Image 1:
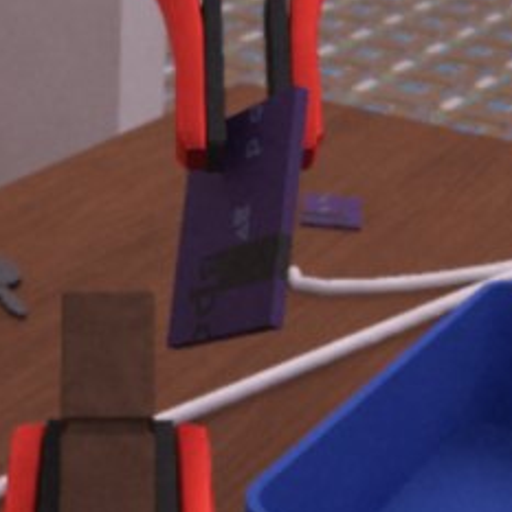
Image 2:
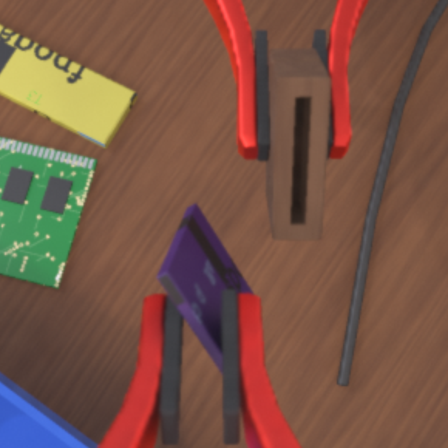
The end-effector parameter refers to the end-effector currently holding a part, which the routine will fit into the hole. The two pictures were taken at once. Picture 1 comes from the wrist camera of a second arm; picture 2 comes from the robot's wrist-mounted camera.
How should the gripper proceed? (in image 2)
Tilt the part's back end 7 deg right, pivoting on its leading end. Turn it 31 deg clockwise, as seen from its back end. Move the part 16.7 mm right and 15.7 mm toward the camera. Then push it straight in.
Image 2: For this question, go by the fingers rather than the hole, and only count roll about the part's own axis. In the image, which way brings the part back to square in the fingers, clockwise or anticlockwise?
clockwise
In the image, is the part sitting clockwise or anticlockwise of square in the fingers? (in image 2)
anticlockwise
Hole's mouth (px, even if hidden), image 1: (110, 325)
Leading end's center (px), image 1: (220, 338)
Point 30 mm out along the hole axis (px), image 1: (111, 86)
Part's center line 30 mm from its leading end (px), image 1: (246, 126)
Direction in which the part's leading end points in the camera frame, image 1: [-0.12, 0.98, -0.13]
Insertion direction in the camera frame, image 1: [0.00, 0.99, -0.15]
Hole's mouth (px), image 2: (300, 163)
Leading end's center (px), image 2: (224, 255)
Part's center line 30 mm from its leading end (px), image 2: (203, 328)
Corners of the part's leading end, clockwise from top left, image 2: (187, 207), (196, 202), (259, 302), (250, 306)
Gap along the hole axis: 2.5 mm
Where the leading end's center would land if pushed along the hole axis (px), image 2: (224, 250)
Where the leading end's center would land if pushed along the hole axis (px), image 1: (221, 357)
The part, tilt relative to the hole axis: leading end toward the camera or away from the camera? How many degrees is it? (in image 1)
Away, 1 deg
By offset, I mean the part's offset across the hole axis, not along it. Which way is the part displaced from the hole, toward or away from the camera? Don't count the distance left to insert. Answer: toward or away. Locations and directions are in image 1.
away
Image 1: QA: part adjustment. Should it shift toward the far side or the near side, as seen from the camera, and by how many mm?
Near side, 18.3 mm
